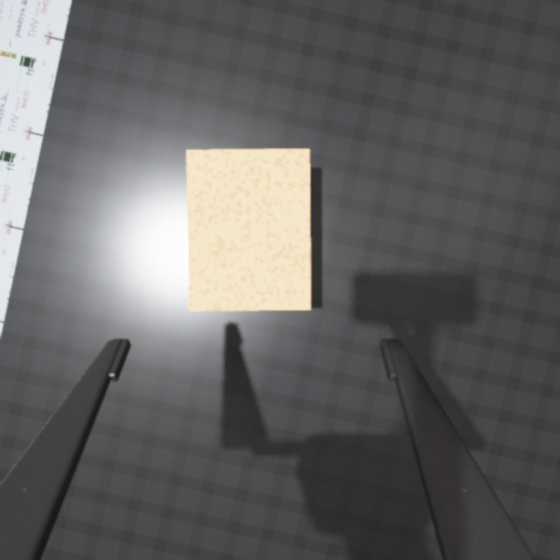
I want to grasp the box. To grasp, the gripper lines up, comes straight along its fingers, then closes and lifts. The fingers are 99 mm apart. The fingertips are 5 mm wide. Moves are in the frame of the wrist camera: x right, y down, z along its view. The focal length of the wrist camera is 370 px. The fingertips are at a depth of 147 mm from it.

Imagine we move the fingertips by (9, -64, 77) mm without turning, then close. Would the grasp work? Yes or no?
No

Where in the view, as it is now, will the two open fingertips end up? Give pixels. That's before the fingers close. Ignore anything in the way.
(197, 213) and (360, 214)

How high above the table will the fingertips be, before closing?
28 mm

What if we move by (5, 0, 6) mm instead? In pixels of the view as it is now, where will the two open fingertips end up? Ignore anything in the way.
(148, 338) and (387, 338)

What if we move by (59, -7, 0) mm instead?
(279, 323) and (528, 323)

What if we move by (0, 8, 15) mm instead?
(144, 353) and (370, 353)

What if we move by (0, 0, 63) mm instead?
(175, 322) and (349, 322)
